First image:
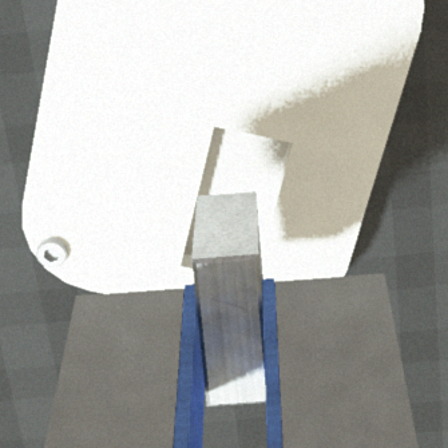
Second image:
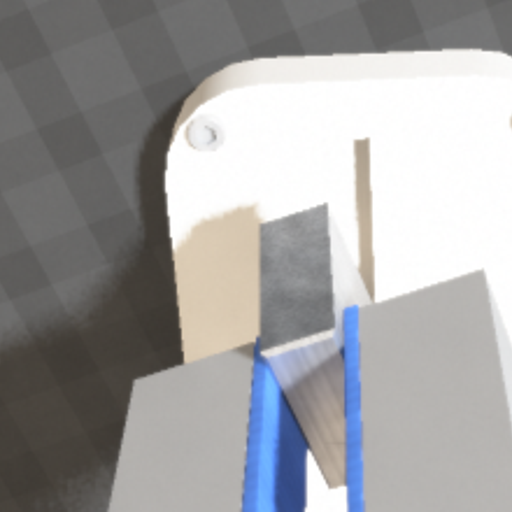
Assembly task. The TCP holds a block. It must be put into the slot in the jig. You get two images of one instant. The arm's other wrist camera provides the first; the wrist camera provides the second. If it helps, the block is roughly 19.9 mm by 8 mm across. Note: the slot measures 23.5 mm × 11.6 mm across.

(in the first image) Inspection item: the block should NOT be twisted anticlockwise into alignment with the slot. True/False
True

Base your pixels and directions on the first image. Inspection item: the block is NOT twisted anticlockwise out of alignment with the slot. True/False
False

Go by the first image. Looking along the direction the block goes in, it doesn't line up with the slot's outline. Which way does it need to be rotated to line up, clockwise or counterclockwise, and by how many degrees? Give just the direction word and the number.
clockwise 18

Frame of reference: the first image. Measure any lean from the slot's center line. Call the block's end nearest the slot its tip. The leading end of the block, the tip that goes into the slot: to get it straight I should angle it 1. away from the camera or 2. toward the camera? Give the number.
2

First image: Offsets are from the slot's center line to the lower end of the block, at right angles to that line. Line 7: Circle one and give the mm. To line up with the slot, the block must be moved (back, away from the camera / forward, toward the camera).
Forward, toward the camera, 1.0 mm

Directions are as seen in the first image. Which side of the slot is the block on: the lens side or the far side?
the far side
